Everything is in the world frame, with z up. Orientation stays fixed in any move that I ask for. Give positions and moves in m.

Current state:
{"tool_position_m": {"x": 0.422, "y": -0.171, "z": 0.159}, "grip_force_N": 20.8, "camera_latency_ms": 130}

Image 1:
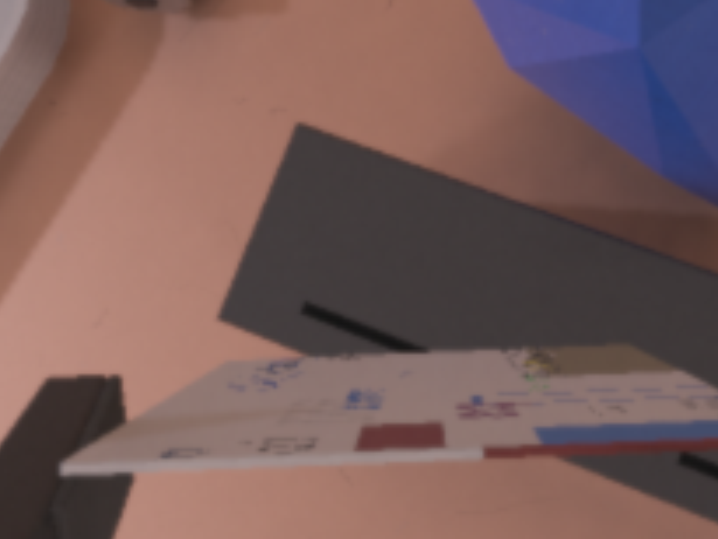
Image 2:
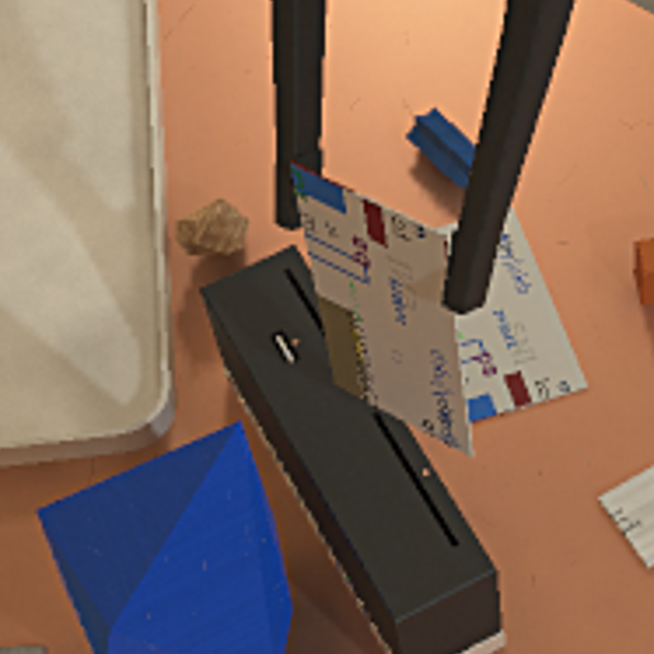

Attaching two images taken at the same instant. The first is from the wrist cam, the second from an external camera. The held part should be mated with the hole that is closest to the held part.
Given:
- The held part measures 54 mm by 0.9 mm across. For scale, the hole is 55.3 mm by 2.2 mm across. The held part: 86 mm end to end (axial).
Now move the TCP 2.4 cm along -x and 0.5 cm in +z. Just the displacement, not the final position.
{"x": -0.024, "y": 0.000, "z": 0.005}
